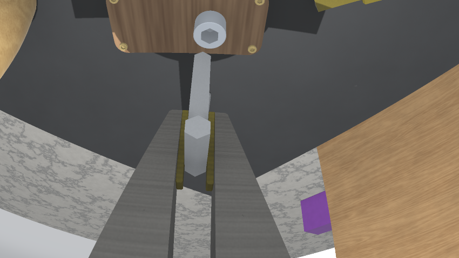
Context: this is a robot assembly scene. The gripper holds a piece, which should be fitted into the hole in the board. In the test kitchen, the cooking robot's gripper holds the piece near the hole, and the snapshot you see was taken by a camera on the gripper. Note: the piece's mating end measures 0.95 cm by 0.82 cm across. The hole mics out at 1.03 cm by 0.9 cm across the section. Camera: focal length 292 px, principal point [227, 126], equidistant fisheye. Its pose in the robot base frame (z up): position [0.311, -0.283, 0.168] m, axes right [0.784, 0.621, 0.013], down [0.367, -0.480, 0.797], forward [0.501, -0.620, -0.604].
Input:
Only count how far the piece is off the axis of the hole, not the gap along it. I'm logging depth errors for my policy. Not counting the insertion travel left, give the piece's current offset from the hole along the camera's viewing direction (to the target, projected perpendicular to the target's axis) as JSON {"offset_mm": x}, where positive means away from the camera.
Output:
{"offset_mm": 4.6}
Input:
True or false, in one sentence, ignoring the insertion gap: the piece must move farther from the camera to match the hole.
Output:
False, it must not move farther from the camera.
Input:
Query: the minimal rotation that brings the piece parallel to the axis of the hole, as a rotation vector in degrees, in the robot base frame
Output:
[0, 0, 0]
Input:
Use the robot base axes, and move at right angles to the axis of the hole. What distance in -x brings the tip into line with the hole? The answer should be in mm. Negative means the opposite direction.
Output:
0.0
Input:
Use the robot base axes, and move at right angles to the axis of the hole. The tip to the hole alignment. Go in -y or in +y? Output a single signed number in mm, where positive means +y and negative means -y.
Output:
5.4
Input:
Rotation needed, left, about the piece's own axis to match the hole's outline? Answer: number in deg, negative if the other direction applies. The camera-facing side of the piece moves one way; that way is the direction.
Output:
3
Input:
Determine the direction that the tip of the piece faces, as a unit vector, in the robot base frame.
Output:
[0.00, 0.00, -1.00]
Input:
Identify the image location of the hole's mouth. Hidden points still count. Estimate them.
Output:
[209, 36]
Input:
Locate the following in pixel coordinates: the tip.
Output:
[202, 58]
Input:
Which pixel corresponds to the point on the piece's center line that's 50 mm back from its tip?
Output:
[196, 139]
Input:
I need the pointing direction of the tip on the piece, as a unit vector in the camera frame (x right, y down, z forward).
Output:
[-0.01, -0.80, 0.60]
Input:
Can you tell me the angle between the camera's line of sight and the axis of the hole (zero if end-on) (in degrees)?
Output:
35 deg
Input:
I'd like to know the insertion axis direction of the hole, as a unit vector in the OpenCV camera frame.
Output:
[-0.01, -0.80, 0.60]
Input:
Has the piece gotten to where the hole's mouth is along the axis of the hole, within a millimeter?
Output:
No
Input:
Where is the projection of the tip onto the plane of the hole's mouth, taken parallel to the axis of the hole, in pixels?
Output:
[203, 42]
